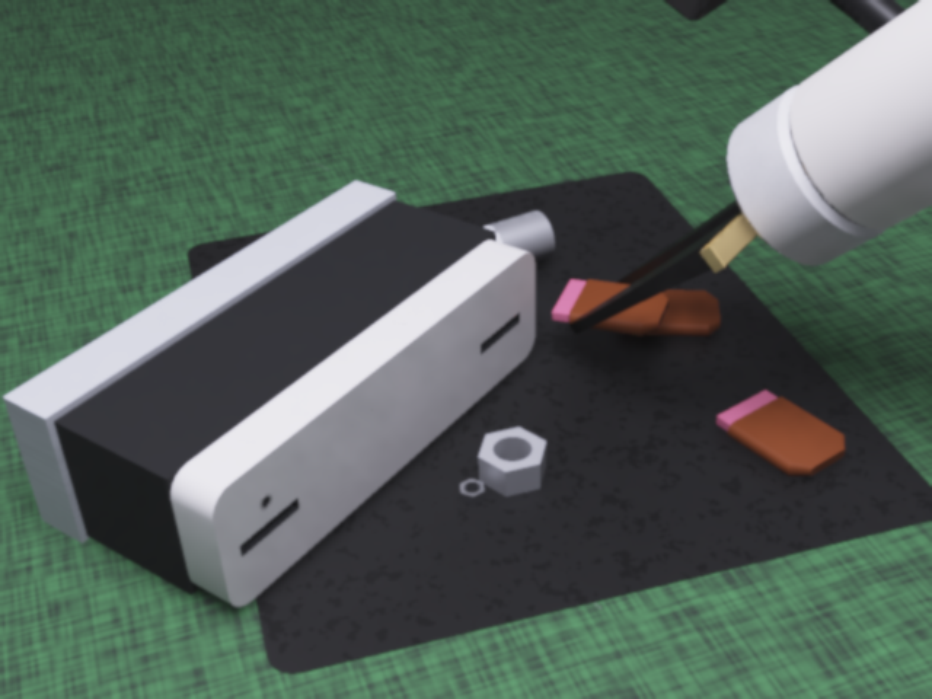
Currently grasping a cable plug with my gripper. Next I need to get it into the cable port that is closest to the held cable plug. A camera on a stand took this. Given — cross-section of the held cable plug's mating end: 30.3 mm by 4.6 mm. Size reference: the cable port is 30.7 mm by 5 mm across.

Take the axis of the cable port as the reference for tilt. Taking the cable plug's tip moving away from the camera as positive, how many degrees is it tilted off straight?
-11°

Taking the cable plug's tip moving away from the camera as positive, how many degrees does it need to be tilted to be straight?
11°

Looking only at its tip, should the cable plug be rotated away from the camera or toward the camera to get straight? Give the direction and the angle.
Away from the camera, 11°

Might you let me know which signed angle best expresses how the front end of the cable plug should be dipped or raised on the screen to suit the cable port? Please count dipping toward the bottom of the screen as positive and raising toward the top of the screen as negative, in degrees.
-10°

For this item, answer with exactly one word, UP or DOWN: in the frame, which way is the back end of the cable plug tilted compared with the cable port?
UP

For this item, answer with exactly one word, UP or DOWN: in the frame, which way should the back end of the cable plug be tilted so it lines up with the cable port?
DOWN

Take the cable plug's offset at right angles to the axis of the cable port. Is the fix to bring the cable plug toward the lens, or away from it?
Toward the lens, 37 mm.

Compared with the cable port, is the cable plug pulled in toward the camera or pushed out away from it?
Pushed out

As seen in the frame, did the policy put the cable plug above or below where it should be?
Above
